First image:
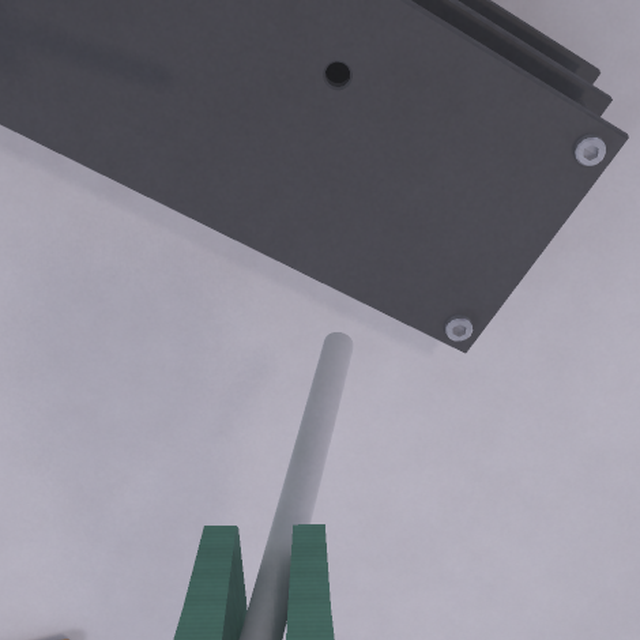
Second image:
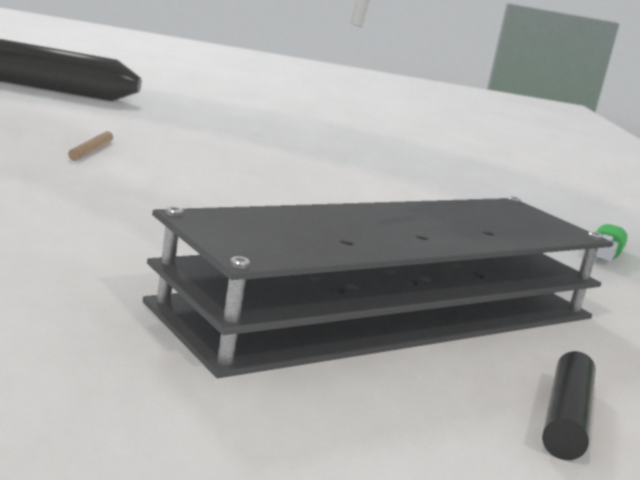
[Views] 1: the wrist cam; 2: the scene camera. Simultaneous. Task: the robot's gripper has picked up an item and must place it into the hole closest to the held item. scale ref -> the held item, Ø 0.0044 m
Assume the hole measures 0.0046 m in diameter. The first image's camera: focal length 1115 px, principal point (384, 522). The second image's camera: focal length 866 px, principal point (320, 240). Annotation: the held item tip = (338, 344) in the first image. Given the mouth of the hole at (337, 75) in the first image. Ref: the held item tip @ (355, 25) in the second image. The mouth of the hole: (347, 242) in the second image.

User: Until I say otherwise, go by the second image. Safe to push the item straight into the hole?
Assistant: Not yet. Tilt the item's tail end 5° left and 6° to the near side, pivoting on its tip. Move the item 1.01 cm right and 0.38 cm to the near side. Then guide it straight in.
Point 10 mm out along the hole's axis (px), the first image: (337, 97)
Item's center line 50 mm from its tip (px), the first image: (276, 581)
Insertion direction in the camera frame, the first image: [-0.03, -0.68, 0.73]
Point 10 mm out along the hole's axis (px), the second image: (352, 215)
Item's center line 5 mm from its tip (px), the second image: (360, 10)
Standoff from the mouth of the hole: 7.17 cm
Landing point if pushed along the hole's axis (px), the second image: (318, 233)
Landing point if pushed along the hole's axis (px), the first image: (340, 132)
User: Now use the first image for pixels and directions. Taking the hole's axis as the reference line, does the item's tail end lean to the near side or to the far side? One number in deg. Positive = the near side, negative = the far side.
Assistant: 2
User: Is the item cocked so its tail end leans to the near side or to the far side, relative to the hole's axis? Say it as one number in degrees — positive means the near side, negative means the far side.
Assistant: 2
